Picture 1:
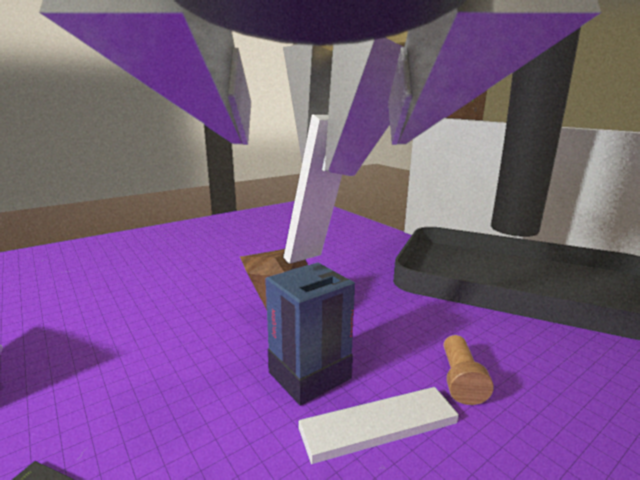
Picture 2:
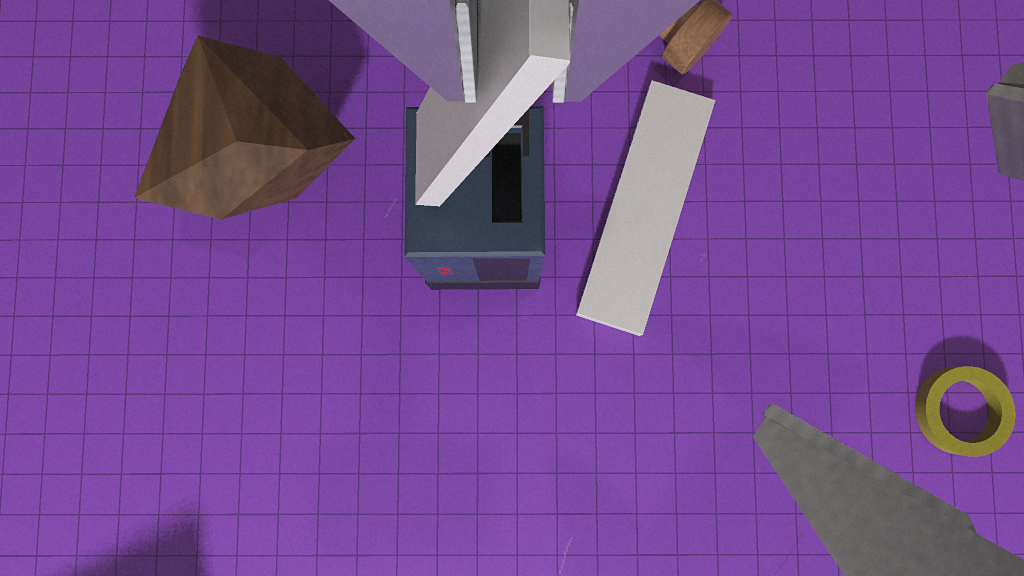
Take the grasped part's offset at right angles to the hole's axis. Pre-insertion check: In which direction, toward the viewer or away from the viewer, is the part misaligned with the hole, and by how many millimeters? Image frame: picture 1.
Away from the viewer, 15 mm

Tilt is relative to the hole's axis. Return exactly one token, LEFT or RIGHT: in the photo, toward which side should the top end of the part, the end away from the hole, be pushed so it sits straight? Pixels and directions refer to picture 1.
LEFT

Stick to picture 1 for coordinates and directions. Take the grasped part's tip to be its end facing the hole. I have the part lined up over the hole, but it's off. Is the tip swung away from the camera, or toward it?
Away from the camera.

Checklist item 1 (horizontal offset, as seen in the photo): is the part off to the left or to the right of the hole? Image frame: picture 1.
Left

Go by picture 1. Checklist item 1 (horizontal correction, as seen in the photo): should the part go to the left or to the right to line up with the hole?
Right
